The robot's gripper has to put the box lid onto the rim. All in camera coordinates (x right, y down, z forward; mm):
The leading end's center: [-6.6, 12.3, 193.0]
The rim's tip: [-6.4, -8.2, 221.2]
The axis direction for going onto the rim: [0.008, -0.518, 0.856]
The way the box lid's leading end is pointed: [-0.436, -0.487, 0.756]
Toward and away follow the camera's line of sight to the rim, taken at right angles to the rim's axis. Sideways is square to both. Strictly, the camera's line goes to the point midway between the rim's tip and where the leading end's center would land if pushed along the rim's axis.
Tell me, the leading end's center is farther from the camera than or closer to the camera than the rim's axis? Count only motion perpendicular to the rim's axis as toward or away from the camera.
Farther
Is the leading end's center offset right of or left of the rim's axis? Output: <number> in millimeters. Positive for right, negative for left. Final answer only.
0.2
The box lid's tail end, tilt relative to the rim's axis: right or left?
Right
